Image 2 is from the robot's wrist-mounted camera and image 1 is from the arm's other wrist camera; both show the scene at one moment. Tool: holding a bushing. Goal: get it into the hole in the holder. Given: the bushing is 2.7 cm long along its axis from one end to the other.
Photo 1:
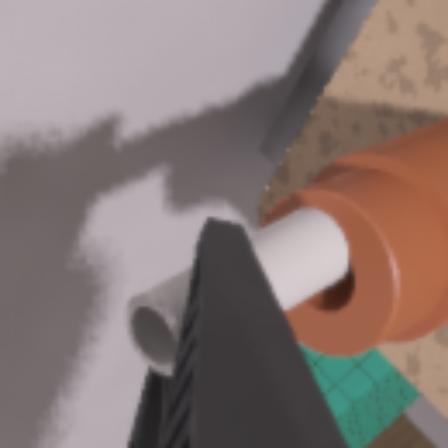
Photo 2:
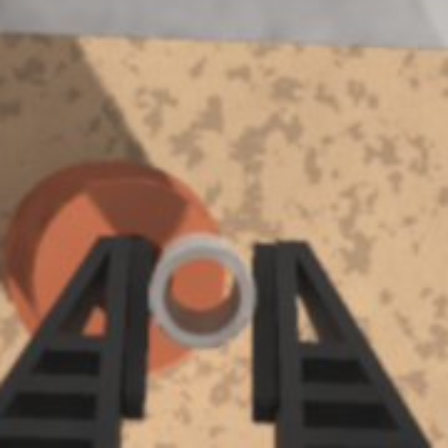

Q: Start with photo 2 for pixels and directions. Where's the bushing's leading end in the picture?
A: (200, 277)

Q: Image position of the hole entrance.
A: (129, 277)

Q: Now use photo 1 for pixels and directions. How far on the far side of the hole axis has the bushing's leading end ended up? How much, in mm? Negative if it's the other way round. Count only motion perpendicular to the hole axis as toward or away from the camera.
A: -6

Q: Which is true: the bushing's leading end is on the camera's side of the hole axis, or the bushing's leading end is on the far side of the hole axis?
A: Camera's side

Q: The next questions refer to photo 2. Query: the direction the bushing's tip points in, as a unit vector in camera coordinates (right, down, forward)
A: [0.03, -0.07, 1.00]

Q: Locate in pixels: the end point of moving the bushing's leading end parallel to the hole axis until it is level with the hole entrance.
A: (191, 273)

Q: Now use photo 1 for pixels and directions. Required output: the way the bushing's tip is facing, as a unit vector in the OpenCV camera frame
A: [0.73, -0.39, 0.56]

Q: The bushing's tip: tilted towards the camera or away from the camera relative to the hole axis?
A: Towards

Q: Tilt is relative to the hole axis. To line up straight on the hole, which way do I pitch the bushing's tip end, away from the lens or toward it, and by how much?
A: Away from the lens, 8°

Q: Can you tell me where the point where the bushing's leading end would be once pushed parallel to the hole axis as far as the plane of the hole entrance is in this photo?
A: (345, 233)

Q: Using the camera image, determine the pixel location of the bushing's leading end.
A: (317, 245)

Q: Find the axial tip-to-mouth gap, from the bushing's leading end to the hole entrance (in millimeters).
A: 6 mm

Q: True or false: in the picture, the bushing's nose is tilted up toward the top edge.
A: True

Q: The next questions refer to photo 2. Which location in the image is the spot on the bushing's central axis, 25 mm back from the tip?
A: (202, 295)

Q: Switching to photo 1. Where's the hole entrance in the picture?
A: (322, 275)

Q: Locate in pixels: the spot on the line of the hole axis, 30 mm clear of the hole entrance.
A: (164, 349)

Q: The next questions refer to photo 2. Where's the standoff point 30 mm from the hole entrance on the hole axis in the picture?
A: (166, 300)
